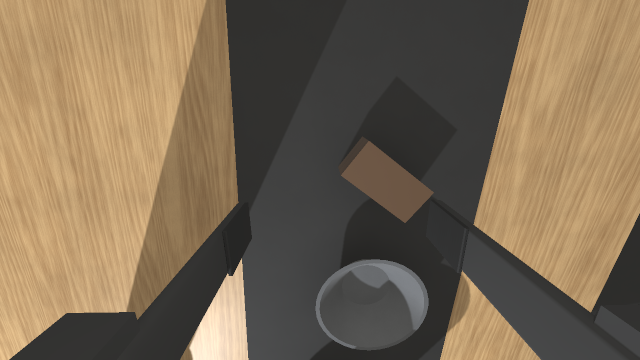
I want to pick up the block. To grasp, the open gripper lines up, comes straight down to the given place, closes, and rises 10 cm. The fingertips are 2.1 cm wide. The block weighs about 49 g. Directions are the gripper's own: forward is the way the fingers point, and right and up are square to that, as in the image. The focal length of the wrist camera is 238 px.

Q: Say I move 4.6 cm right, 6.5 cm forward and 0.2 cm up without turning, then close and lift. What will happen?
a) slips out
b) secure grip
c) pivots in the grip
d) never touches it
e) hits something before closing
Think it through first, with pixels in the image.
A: Open fingertips: [331, 179] and [450, 178]
Their height above the table: 1.5 cm
Way in: clear.
The fingers overlap it by 1.2 cm from their tips.
Width at the pads: 6.9 cm
Once gripped, the pads press on it head-on.
Weight: about 49 g
Center of mass: [383, 179], 0.2 cm horizontally from the middle of where it's gripped
The pads can hold that.
Answer: b

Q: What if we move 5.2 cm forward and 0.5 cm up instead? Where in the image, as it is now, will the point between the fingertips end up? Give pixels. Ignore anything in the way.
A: [333, 181]

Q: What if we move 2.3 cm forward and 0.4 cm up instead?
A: [336, 196]
